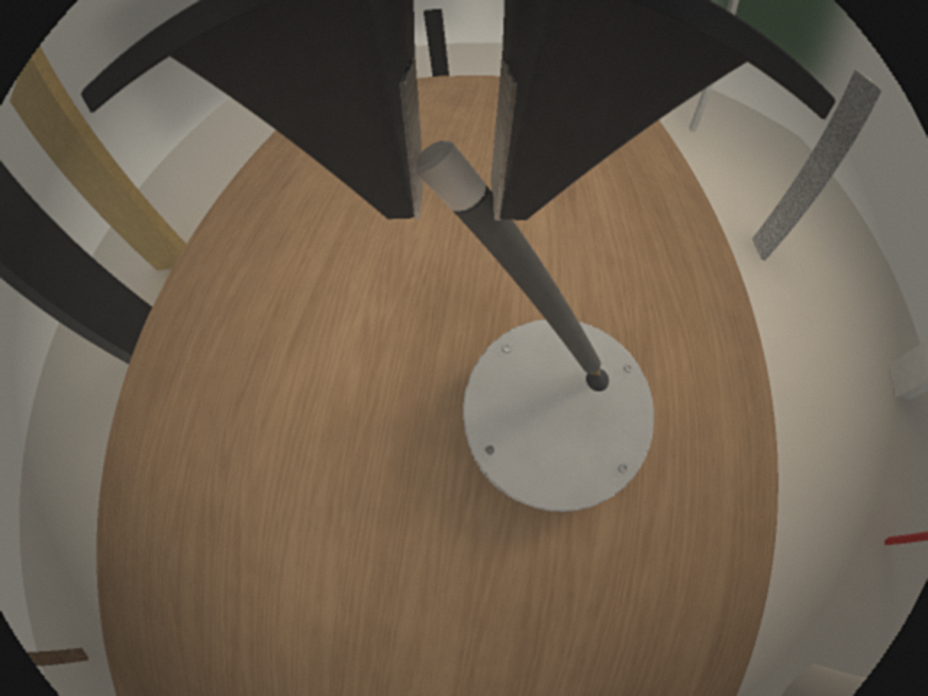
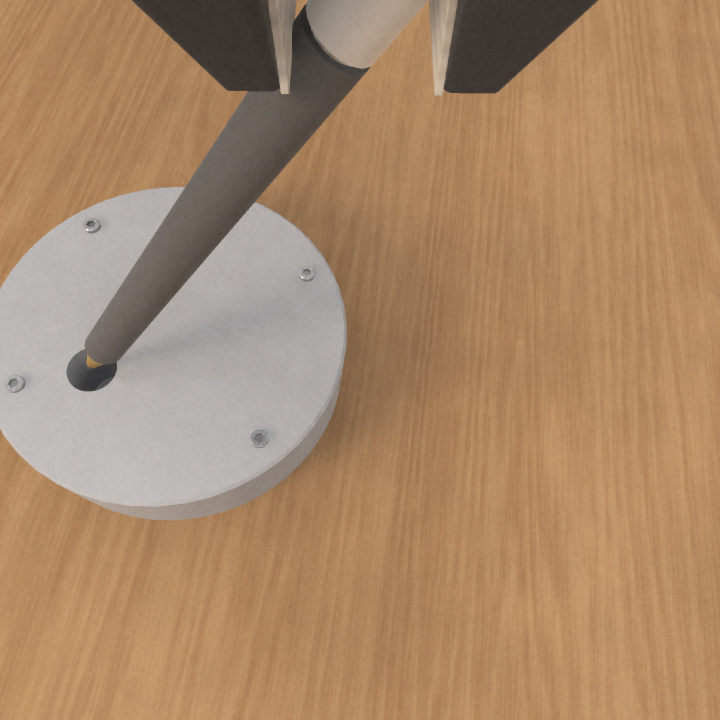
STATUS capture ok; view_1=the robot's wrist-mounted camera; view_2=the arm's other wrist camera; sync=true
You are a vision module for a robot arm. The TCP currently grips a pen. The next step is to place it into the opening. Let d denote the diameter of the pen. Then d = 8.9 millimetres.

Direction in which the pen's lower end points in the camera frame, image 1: [0.57, 0.35, 0.75]
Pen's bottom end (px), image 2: (88, 368)

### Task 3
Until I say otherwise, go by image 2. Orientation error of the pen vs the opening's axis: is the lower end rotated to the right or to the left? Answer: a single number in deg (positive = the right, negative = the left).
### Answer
-30.1
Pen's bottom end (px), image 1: (598, 376)
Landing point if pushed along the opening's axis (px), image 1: (597, 377)
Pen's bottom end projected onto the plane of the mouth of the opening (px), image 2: (91, 371)

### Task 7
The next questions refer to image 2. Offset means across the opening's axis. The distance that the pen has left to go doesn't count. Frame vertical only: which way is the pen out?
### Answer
Toward the bottom

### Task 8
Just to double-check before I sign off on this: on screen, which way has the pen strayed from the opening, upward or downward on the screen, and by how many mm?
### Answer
Downward, 0.9 mm
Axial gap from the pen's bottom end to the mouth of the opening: 2.4 mm
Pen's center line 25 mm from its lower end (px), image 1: (588, 358)
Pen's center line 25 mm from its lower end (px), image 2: (112, 336)

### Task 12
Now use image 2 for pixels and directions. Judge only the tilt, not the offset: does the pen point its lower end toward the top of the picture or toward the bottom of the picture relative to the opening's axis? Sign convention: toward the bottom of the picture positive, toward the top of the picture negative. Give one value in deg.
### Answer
-1.5
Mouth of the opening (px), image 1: (597, 379)
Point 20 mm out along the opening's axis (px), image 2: (63, 336)
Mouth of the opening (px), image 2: (92, 368)
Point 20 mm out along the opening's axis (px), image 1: (611, 364)

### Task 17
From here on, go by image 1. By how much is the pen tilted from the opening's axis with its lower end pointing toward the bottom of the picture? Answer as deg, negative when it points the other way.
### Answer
+1.5

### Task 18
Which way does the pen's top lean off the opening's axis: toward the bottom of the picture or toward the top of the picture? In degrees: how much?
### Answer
Up, 1.5°
